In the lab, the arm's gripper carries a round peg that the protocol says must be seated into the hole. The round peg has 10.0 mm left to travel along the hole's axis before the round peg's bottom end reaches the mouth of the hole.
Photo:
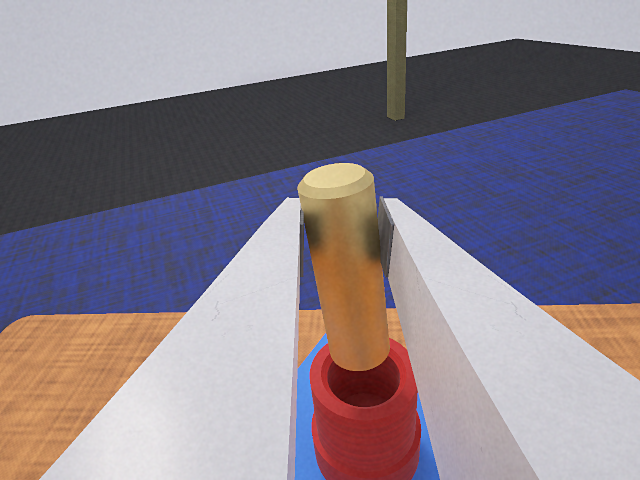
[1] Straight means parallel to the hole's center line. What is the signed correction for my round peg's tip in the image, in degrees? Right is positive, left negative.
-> -4°
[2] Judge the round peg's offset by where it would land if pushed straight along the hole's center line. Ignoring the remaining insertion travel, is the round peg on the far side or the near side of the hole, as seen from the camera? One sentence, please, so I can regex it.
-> It is on the near side.
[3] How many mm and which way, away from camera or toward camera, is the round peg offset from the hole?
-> 0.8 mm toward the camera.
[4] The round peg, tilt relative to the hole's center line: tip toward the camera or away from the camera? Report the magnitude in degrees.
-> Toward, 2 degrees
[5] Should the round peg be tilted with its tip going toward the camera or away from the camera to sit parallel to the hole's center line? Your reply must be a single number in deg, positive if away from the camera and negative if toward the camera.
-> 2
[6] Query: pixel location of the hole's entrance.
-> [363, 371]
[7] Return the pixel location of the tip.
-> [360, 351]
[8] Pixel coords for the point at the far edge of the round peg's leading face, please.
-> [359, 334]
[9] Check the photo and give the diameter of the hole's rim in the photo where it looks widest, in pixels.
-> 73 px
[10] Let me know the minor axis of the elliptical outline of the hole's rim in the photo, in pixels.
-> 59 px
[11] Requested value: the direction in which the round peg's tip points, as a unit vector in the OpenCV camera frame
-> [0.15, 0.85, 0.50]
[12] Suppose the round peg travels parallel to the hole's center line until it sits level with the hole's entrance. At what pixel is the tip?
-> [361, 373]
